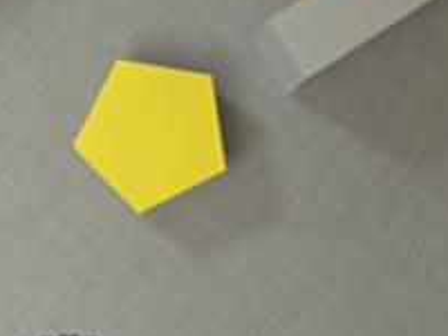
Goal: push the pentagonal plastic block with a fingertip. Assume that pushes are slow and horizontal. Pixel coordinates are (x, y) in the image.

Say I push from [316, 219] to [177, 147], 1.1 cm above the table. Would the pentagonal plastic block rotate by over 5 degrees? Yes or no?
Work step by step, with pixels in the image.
In the image, it goes mostly left.
The center of mass is at [152, 135].
The push's line passes through the center of mass.
Pushing left, through the center of mass, slides it with almost no turn.
Answer: No
